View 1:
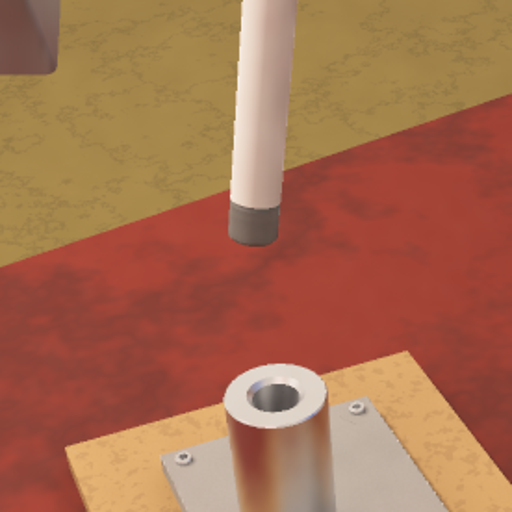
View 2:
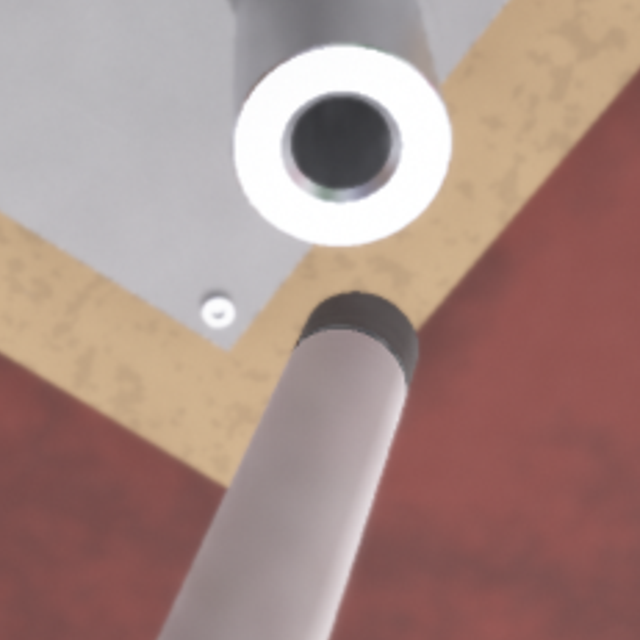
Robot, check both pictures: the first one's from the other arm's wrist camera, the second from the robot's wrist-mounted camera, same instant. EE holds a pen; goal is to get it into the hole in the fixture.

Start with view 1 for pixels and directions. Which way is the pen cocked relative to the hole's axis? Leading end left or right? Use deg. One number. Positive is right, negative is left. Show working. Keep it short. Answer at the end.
Leading end at (252, 239)
30 mm back along its center line: (262, 98)
If it were straight, that would be at (238, 107)
The difference has a component of 25.4 px right
At about 4.99 px/mm, that's 25.4 / 4.99 = 5.1 mm
Its tail end leans asin(5.1 / 30) = 10° that way, so its leading end points left
Answer: -10
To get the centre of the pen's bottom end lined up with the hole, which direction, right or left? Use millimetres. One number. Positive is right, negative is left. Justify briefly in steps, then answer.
Leading end at (252, 239), hole at (275, 393)
Gap along the axis ≈ 41.0 mm
Pushed straight in, it lands at (269, 391)
Its miss has a component of 6.3 px left
Scale that way ≈ 4.27 px/mm
Offset = 6.3 / 4.27 = 1.5 mm
Answer: 1.5
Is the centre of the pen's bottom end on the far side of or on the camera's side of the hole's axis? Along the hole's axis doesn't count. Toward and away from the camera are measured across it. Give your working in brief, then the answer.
View 1: leading end at (252, 239), hole at (275, 393)
View 2: leading end at (362, 339), hole at (341, 148)
Let g be the gap along the axis, d the offset away from view 1's camera, and s the offset to the right in view 1
s ≈ -1.5 mm
In view 1 it looks 33.3 mm out along the axis: 0.8 g + 0.6 d = 33.3
In view 2 it looks -0.1 mm across the axis (right is positive): -0.85 d - 0.52 s = -0.1
Solving: g = 40.8 mm, d = 1.0 mm
Answer: Far side
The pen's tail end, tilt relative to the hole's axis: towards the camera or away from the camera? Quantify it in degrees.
Away, 9 degrees
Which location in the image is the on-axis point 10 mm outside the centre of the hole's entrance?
(272, 359)
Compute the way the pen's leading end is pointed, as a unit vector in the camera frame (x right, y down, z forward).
[-0.11, 0.84, 0.54]
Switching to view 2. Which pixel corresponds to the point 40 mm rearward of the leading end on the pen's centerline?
(265, 586)
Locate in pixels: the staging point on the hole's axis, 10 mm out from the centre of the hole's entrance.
(345, 184)
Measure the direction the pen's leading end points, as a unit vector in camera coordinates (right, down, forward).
[0.27, -0.37, 0.89]
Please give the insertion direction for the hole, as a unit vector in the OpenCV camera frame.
[0.05, -0.42, 0.91]
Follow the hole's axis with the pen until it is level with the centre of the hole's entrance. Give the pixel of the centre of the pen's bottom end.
(341, 163)
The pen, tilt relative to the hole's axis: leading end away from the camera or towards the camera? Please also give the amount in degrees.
Away, 4 degrees
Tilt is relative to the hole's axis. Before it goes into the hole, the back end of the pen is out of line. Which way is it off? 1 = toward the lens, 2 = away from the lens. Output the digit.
1
